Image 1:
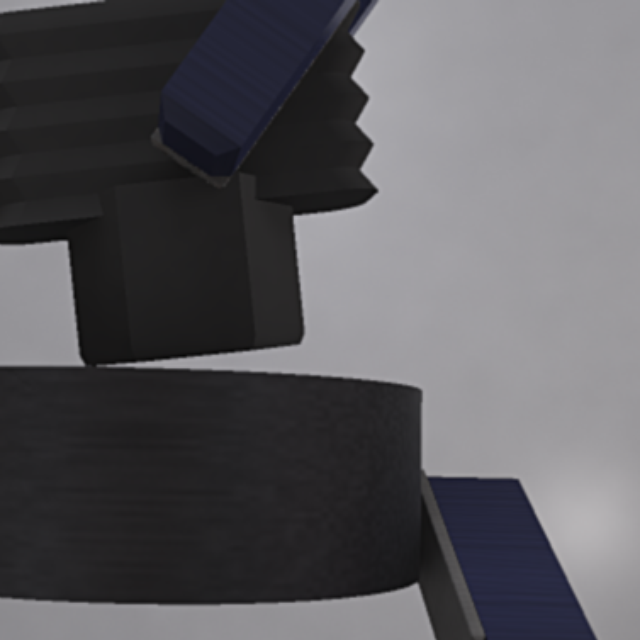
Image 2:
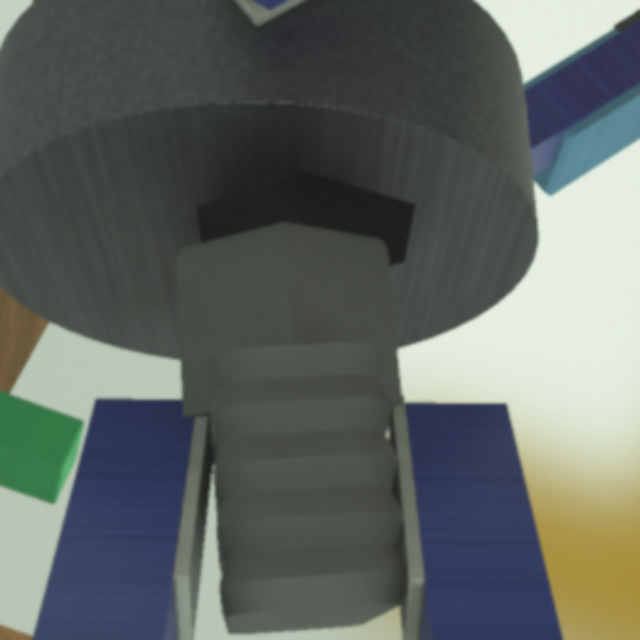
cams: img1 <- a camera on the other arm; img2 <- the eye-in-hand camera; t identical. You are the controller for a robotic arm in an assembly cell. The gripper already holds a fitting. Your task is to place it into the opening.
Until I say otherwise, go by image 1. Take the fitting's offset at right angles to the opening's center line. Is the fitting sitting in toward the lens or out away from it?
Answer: out

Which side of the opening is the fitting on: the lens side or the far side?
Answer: the far side

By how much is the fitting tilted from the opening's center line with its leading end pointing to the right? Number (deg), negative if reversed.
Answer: 7.1

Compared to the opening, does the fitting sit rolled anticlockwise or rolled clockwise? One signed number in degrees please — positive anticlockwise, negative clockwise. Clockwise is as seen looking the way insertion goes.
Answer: -2.5

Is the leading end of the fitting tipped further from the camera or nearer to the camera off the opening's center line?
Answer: Further
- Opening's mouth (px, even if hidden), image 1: (192, 386)
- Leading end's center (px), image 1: (193, 355)
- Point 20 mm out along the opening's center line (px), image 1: (195, 235)
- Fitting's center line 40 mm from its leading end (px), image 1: (162, 58)
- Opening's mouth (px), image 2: (305, 235)
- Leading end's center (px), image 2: (279, 263)
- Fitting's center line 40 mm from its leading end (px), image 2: (301, 574)
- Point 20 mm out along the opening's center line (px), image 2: (306, 375)
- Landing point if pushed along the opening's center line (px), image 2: (279, 234)
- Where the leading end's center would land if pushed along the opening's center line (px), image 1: (192, 387)
